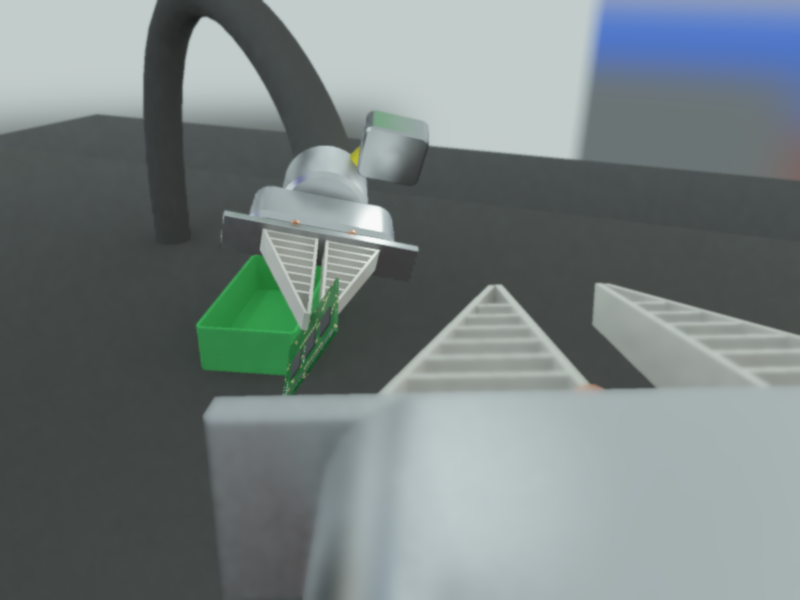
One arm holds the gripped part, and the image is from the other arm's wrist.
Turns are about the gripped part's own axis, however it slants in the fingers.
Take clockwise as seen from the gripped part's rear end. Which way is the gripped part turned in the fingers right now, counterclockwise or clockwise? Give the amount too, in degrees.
19° counterclockwise

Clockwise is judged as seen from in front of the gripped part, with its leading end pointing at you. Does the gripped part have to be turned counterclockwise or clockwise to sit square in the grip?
Counterclockwise
